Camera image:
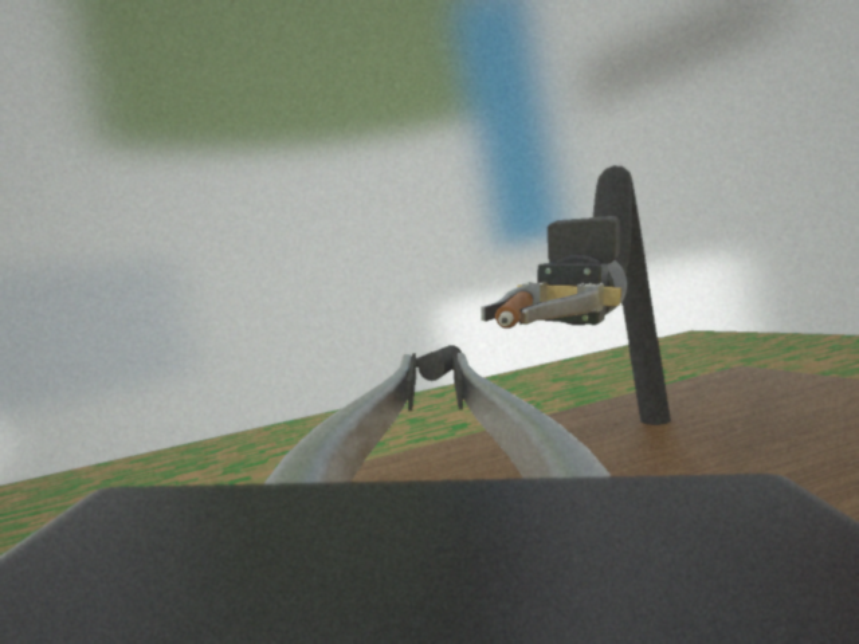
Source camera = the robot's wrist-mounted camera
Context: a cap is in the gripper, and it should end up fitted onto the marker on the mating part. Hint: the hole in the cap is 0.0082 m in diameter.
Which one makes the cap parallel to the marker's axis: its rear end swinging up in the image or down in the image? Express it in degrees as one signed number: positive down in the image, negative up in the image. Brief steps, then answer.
Leading end at (452, 356)
30 mm back along its center line: (431, 367)
If it were straight, that would be at (429, 376)
The difference has a component of 9.5 px up in the image
At about 2.54 px/mm, that's 9.5 / 2.54 = 3.7 mm
Its rear end leans asin(3.7 / 30) = 7° that way, so its leading end points down in the image
Answer: 7

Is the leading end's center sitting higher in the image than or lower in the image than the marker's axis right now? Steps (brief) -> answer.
Leading end at (452, 356), marker at (503, 321)
Gap along the axis ≈ 62.8 mm
Pushed straight on, it lands at (482, 328)
Its miss has a component of 8.3 px down in the image
Scale that way ≈ 1.68 px/mm
Offset = 8.3 / 1.68 = 4.9 mm
Answer: Lower

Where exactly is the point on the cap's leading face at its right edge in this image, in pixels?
(463, 357)

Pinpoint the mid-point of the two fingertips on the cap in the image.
(434, 364)

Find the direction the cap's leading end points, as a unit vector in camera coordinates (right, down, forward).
[0.31, -0.06, 0.95]

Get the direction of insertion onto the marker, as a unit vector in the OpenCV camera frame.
[0.34, -0.18, 0.92]
